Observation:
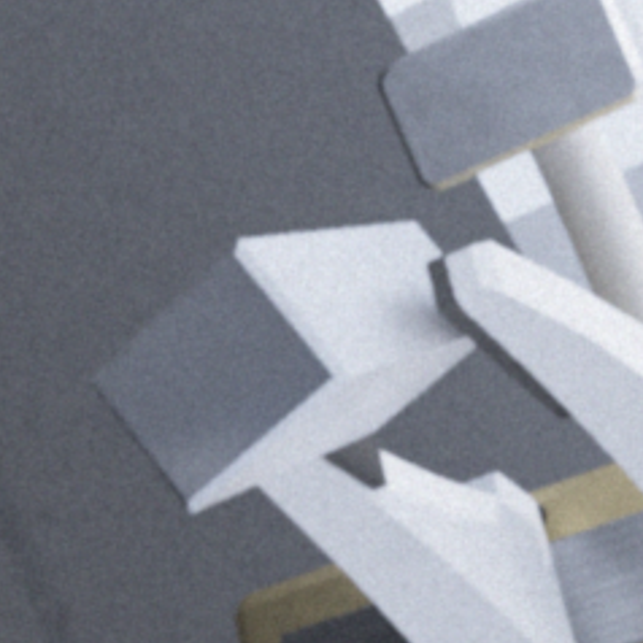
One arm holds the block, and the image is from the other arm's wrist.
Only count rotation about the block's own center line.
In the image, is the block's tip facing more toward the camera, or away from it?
toward
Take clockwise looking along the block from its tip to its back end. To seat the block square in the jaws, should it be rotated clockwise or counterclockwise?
clockwise
